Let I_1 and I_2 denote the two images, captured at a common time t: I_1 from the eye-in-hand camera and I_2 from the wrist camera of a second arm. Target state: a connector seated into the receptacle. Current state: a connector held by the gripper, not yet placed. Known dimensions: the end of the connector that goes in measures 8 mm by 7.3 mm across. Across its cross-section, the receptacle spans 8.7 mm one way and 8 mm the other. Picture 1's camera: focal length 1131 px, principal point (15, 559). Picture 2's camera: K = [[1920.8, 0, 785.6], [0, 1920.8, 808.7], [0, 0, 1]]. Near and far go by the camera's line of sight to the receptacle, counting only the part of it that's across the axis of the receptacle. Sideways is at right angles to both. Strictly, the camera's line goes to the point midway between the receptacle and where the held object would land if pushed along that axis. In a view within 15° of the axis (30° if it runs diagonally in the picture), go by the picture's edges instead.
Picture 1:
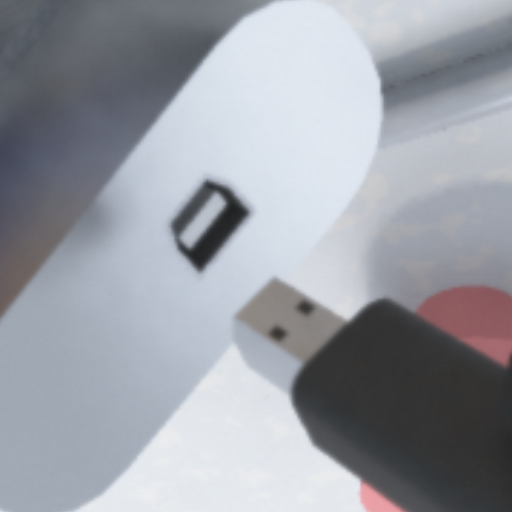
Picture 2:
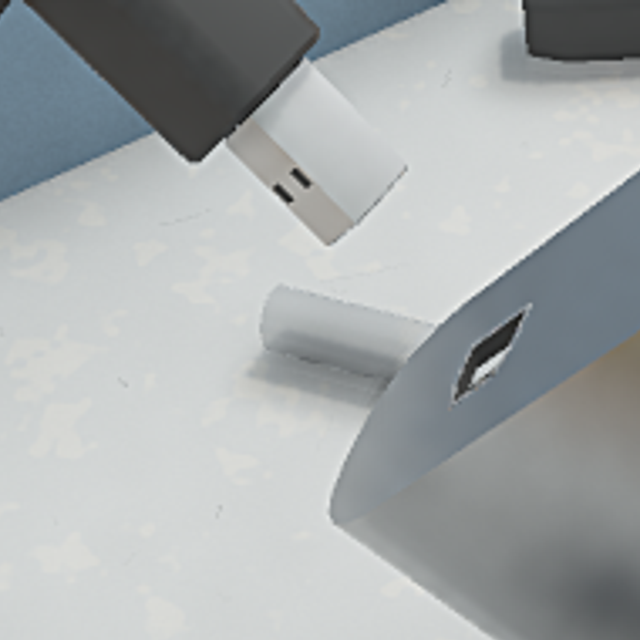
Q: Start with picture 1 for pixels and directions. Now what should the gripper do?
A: Tilt the connector's tail end 2 degrees toward the top of the picture and 8 degrees toward the viewer, pivoting on its leading end. Turn it 9 degrees anticlockwise, as seen from its tail end. Shift the connector 5.5 mm toward the top of the picture and 2.1 mm away from the viewer. Then guide it straight in.
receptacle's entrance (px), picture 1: (206, 222)
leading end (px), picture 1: (263, 317)
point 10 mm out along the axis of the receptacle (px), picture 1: (261, 251)
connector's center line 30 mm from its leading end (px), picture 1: (499, 473)
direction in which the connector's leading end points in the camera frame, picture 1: [-0.53, -0.58, 0.63]
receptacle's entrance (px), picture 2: (486, 358)
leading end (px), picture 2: (366, 210)
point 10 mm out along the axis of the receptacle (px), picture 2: (400, 288)
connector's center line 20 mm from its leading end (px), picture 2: (183, 24)
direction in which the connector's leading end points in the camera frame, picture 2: [0.65, 0.62, 0.43]
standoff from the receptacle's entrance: 17.3 mm
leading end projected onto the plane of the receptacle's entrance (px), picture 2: (520, 338)
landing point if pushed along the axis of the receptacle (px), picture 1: (169, 260)

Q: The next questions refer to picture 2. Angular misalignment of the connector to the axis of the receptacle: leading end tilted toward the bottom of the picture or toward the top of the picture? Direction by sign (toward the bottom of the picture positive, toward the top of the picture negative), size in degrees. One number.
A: 6
